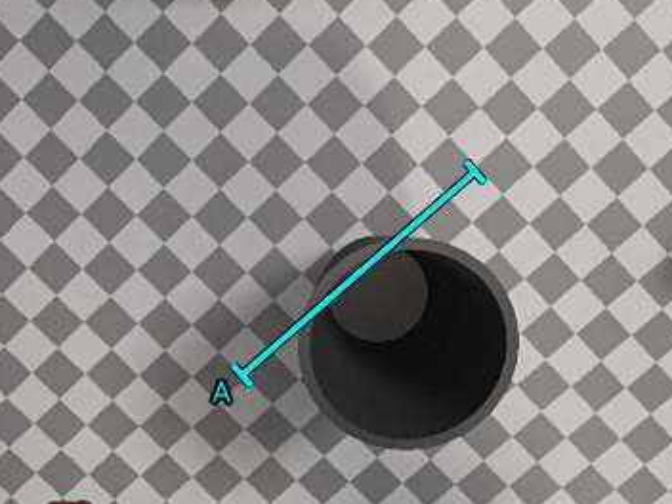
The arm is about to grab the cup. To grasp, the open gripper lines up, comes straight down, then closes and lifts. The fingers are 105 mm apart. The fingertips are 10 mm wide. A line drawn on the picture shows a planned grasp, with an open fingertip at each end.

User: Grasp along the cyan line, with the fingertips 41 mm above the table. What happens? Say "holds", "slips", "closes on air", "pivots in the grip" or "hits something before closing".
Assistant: holds
